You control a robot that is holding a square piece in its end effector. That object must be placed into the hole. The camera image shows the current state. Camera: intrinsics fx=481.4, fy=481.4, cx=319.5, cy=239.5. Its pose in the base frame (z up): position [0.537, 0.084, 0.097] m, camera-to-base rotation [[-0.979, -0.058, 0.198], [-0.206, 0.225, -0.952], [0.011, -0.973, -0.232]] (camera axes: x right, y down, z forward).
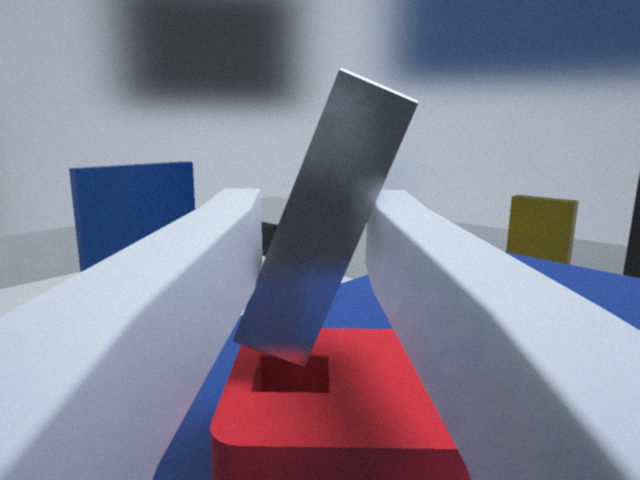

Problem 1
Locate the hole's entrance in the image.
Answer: [292, 371]

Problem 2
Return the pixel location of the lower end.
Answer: [271, 339]

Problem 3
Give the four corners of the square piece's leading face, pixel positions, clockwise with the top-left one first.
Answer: [244, 315], [303, 337], [302, 367], [234, 342]

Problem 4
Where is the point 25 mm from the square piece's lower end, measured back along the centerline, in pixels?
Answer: [306, 253]

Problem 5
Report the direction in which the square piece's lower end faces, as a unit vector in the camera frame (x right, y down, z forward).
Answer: [-0.38, 0.91, 0.19]

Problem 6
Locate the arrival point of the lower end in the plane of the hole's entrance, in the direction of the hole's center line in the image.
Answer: [271, 369]

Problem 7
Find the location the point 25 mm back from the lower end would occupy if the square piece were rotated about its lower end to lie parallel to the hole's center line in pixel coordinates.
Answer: [270, 247]

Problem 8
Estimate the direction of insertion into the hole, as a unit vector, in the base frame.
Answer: [0.00, 0.00, -1.00]

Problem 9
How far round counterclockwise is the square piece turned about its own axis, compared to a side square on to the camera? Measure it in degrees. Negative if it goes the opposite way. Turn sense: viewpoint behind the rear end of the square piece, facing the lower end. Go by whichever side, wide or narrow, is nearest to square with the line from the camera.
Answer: 5

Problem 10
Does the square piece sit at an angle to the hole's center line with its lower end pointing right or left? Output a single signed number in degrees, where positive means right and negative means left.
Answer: -22

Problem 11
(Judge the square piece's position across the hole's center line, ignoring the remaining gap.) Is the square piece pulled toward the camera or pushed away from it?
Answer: pushed

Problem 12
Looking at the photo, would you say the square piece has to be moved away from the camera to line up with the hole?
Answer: No
